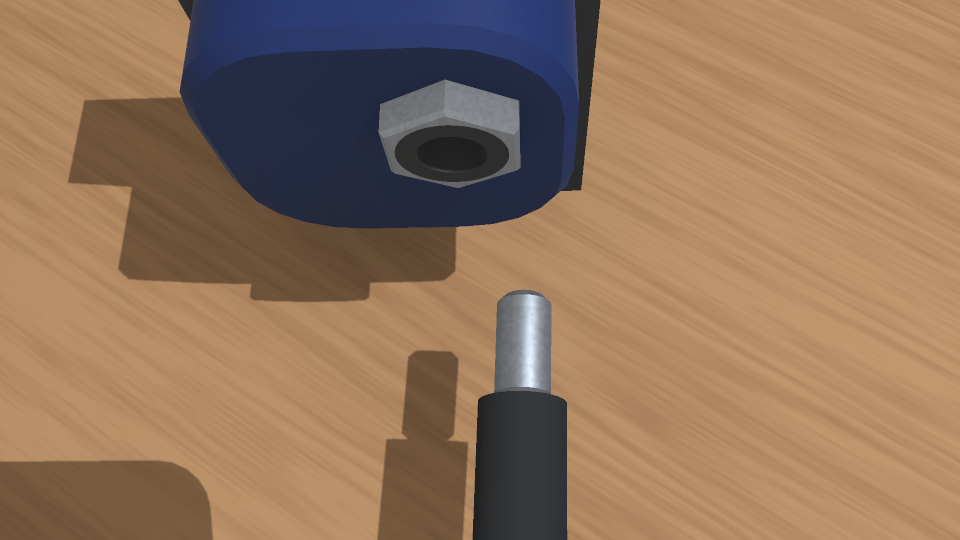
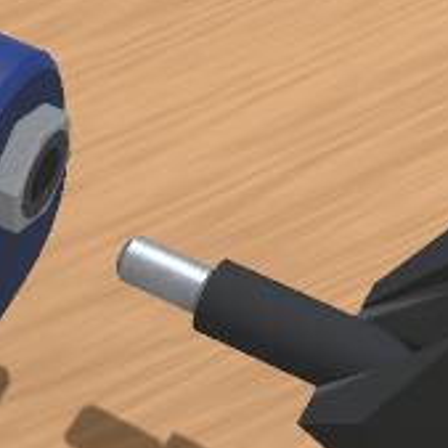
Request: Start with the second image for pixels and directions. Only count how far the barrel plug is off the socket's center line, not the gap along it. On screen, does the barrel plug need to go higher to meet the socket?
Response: Yes
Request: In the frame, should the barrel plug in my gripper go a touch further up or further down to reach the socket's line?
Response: up
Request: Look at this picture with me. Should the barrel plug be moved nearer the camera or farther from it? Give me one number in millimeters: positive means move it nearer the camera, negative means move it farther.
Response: +18.9 mm
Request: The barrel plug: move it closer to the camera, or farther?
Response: Closer
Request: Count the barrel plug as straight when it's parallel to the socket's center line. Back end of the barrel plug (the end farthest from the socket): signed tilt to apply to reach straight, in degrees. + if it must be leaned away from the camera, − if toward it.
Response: 2°
